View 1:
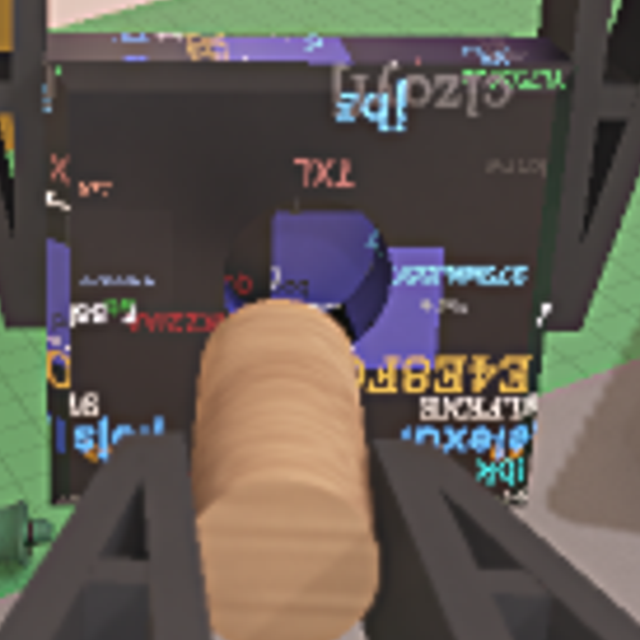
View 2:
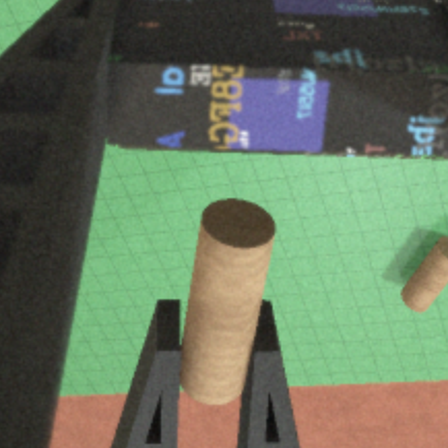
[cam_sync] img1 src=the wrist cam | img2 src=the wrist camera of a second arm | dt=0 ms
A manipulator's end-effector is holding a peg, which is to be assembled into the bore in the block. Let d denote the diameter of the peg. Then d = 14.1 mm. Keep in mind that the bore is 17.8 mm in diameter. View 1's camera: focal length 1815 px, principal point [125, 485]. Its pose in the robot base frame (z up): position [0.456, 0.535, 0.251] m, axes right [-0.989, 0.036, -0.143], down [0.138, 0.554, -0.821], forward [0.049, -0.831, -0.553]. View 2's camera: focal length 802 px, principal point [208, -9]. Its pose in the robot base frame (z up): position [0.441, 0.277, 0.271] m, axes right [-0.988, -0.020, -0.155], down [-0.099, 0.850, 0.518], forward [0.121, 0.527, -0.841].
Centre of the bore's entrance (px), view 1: [307, 279]
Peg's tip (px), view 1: [277, 373]
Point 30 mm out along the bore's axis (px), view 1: [342, 387]
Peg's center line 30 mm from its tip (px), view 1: [279, 515]
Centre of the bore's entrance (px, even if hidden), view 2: [281, 87]
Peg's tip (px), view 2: [238, 222]
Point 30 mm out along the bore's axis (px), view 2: [268, 226]
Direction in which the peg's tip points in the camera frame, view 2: [0.13, -0.91, -0.38]
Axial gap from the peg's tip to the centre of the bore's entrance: 29 mm
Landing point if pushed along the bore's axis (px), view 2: [248, 89]
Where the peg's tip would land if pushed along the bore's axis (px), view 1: [253, 271]
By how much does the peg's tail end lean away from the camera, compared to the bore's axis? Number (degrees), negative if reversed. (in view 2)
-1
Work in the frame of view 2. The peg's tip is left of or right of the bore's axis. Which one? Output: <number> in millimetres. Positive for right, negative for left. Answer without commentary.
-6
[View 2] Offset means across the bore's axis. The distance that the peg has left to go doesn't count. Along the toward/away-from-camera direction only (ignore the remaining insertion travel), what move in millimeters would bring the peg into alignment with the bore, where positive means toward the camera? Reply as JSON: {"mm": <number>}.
{"mm": -1}
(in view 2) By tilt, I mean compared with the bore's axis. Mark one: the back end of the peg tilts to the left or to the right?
left
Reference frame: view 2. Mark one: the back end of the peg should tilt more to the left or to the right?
right
